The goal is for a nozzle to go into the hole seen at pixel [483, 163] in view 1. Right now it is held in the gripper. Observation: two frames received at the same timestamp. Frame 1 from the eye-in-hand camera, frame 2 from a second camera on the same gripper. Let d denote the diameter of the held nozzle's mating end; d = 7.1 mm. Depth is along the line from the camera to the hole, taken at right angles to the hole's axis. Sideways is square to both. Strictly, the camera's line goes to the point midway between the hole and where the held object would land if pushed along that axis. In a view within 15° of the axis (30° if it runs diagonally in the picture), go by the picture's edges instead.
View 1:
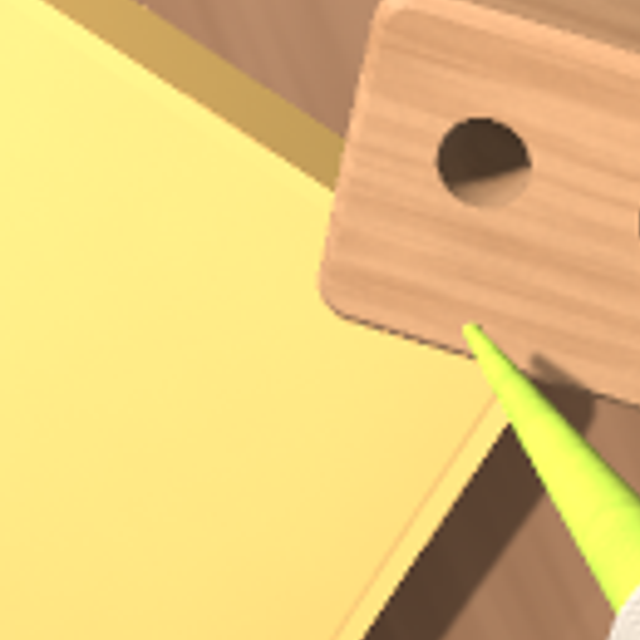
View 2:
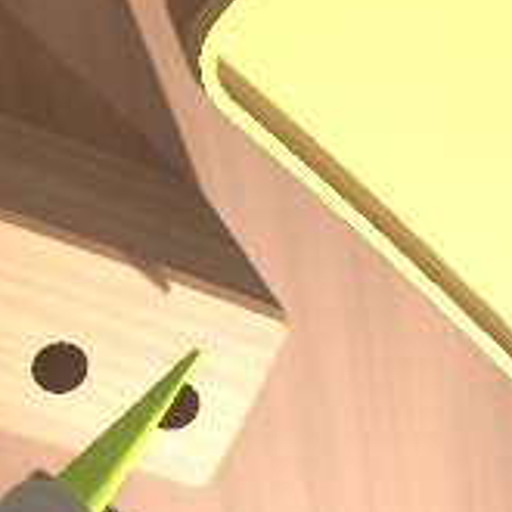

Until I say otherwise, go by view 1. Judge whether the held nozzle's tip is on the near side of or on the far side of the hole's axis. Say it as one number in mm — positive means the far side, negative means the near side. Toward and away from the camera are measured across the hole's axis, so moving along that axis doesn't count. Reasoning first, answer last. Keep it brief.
View 1: leading end at (471, 331), hole at (483, 163)
View 2: leading end at (195, 353), hole at (172, 405)
Let g be the gap along the axis, d the offset away from view 1's camera, and s the offset to the right in view 1
s ≈ 6.1 mm
In view 1 it looks 12.0 mm out along the axis: 0.43 g + 0.9 d - 0.04 s = 12.0
In view 2 it looks -5.3 mm out along the axis: 0.5 g - 0.44 d - 0.75 s = -5.3
Solving: g = 7.4 mm, d = 10.1 mm
Answer: +10.1
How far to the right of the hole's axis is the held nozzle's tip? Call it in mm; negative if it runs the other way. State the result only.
+6.1
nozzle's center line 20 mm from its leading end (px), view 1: (546, 434)
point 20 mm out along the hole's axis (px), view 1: (420, 263)
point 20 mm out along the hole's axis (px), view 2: (201, 477)
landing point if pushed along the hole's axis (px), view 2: (185, 331)
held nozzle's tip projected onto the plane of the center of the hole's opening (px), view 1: (491, 293)
